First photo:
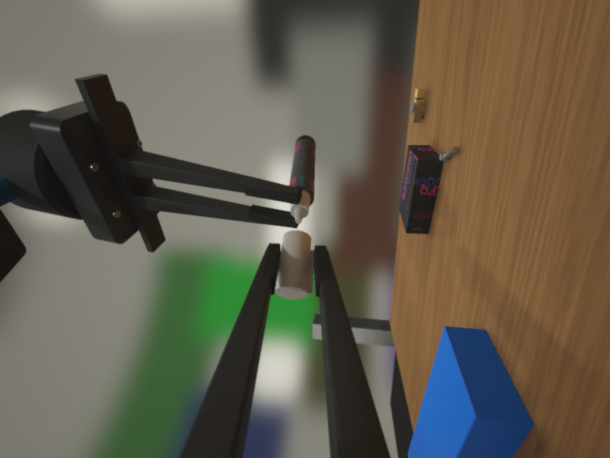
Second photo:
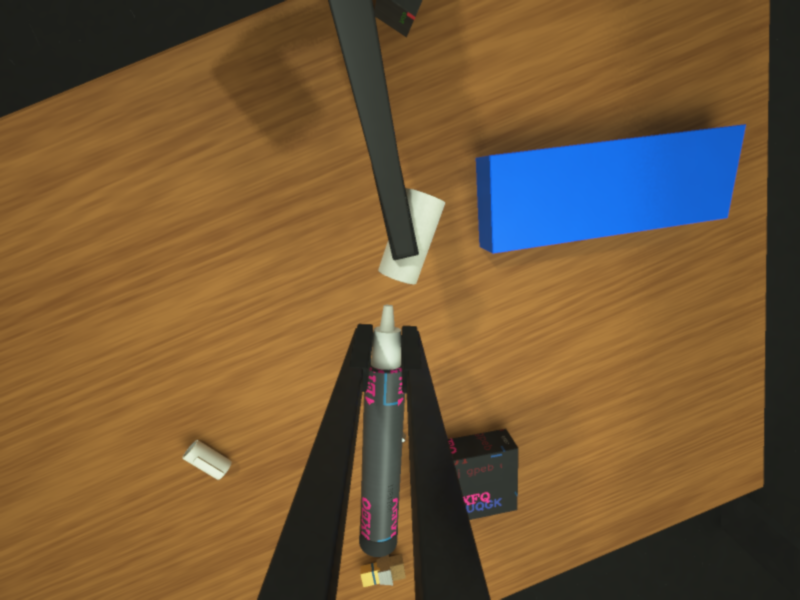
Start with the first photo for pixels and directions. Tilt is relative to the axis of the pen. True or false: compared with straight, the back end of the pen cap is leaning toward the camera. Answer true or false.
false
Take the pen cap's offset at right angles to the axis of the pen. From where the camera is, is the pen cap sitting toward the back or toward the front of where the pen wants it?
back
